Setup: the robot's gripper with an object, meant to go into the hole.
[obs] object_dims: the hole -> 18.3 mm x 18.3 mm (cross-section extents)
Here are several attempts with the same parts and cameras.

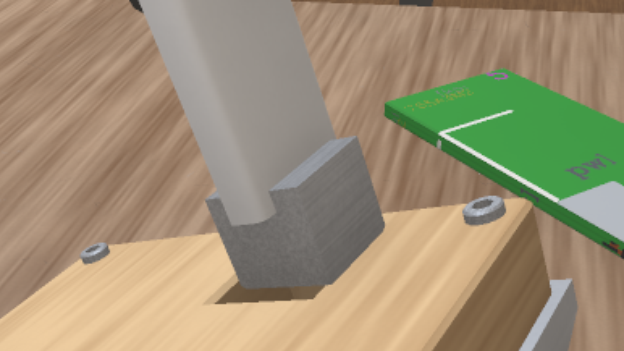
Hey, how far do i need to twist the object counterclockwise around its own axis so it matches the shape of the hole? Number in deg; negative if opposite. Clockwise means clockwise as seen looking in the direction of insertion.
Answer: 2
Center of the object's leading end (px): [314, 260]
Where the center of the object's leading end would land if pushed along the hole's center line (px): [315, 261]

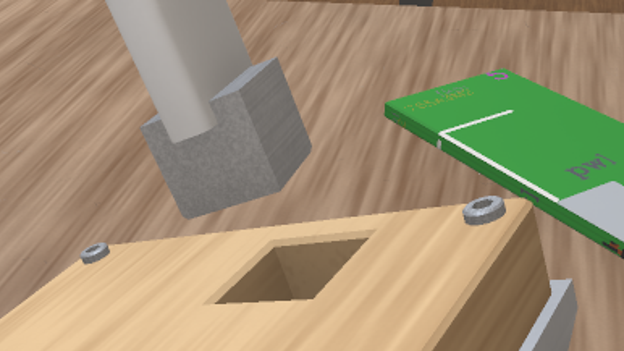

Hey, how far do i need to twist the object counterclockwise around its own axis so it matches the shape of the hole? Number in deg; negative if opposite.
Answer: -14
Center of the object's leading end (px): [250, 185]
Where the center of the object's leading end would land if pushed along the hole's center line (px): [277, 254]

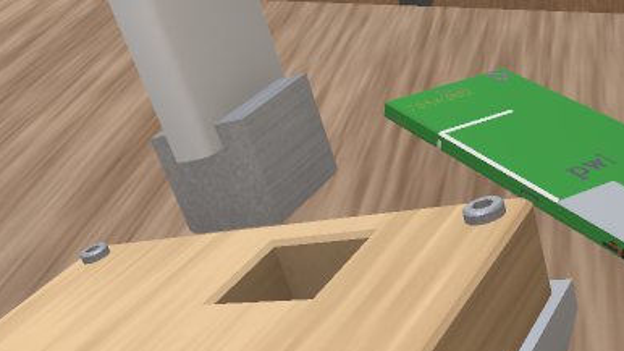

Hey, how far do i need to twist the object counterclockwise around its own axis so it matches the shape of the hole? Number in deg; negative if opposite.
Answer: 0
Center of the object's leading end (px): [265, 204]
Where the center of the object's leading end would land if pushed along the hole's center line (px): [289, 266]

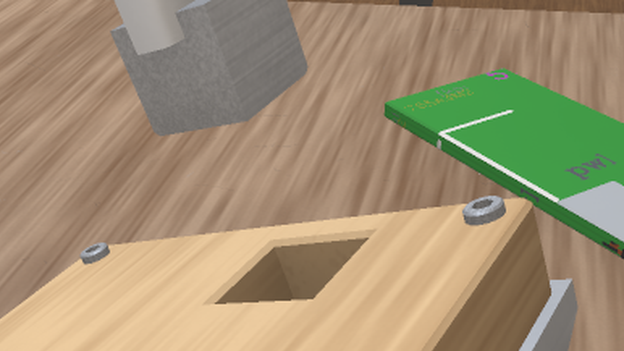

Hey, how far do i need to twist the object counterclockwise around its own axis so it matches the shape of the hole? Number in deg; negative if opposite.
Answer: 1
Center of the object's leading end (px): [233, 105]
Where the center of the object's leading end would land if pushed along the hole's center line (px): [292, 260]

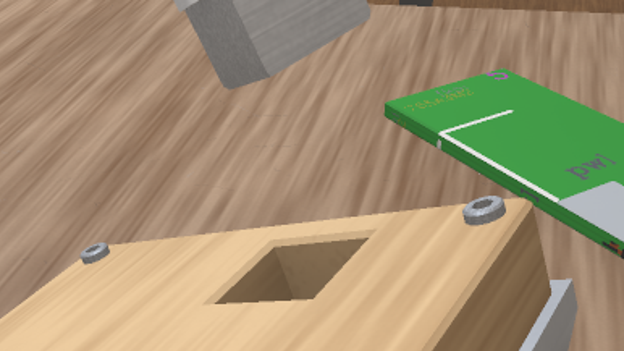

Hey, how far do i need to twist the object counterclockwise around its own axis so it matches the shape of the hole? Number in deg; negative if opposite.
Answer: 30
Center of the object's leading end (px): [296, 56]
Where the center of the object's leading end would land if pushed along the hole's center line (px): [357, 240]

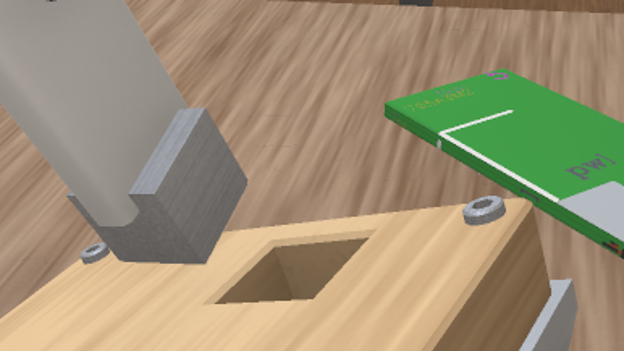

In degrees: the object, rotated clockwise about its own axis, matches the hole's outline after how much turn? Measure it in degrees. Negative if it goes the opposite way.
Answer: 0
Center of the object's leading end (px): [185, 224]
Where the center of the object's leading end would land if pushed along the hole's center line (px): [210, 280]

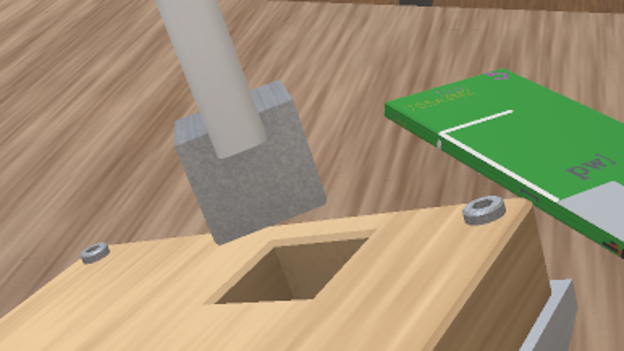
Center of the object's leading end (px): [267, 208]
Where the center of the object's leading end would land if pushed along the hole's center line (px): [289, 266]

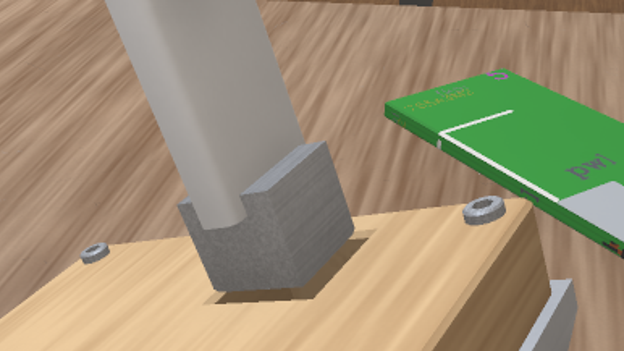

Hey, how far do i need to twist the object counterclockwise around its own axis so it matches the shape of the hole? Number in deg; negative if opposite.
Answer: 0
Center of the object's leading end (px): [286, 263]
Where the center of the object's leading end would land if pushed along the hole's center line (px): [287, 266]
